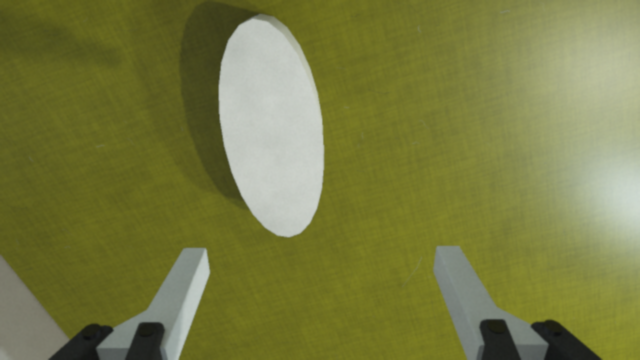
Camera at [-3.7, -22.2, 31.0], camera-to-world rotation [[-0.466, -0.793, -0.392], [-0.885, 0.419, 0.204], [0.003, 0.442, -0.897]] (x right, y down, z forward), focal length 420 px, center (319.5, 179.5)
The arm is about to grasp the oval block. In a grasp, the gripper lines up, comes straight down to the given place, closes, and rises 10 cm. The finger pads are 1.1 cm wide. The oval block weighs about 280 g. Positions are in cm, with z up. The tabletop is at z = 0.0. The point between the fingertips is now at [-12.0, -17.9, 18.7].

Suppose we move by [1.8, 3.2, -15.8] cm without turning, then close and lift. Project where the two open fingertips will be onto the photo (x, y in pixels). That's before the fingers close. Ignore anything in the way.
[208, 120] and [326, 119]

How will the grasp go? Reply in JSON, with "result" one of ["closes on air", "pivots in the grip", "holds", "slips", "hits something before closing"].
{"result": "holds"}
